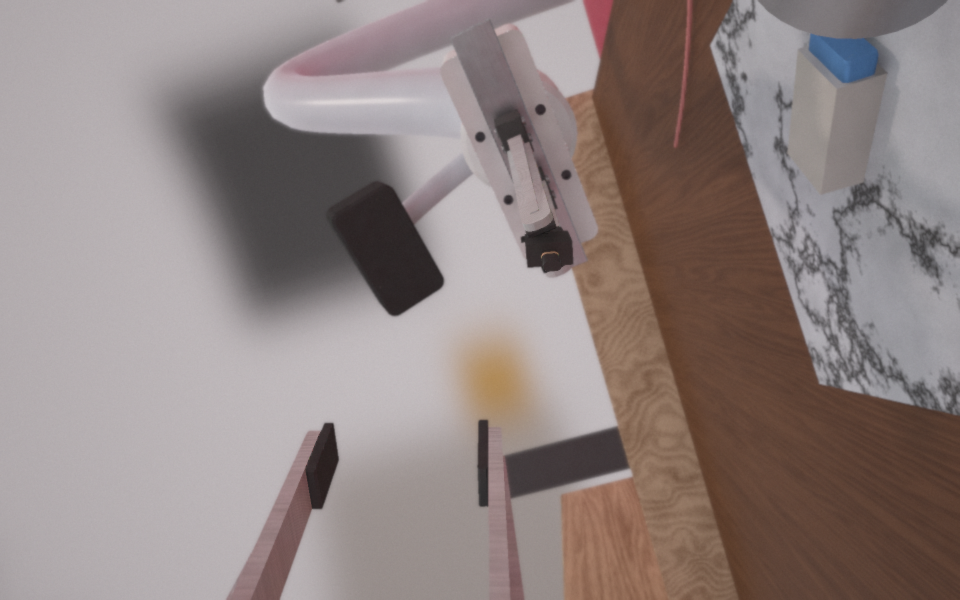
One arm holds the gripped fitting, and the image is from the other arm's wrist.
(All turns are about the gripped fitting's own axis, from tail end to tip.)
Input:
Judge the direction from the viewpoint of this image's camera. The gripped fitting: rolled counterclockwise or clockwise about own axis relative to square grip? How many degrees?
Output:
Clockwise, 19°
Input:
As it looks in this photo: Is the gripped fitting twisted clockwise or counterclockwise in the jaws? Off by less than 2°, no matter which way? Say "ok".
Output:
Clockwise
